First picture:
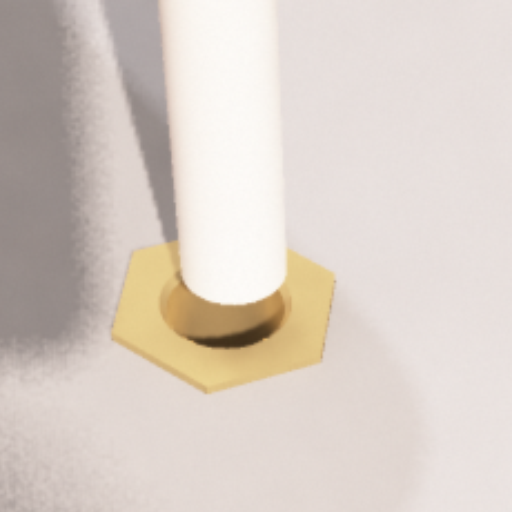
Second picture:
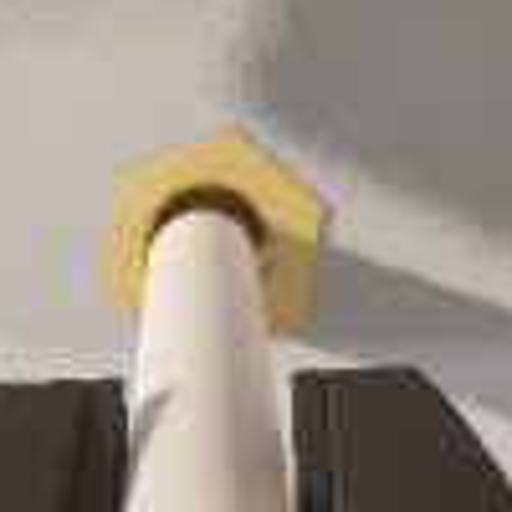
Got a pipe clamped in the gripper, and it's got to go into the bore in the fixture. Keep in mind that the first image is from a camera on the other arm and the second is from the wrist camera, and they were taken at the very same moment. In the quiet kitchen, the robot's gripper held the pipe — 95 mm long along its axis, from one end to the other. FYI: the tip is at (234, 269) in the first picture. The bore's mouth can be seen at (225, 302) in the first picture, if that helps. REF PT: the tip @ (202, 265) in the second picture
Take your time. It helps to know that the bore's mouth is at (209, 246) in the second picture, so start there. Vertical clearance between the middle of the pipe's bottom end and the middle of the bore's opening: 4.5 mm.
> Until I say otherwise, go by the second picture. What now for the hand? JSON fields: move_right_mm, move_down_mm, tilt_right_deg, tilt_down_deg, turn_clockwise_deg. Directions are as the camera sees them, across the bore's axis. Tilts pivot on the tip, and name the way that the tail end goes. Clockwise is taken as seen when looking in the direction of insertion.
{"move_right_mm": 0.5, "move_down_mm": -0.7, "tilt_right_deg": -2, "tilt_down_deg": 0, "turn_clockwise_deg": 0}

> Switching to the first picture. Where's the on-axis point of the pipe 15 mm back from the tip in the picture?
(226, 146)

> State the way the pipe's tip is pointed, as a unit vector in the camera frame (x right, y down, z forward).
[-0.07, 0.65, 0.76]

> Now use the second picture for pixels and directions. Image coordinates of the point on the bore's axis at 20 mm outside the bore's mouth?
(202, 297)

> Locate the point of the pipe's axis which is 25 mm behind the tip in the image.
(203, 332)

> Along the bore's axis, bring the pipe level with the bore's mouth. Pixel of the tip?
(204, 254)

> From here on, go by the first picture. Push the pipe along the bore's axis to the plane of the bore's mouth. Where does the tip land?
(234, 302)
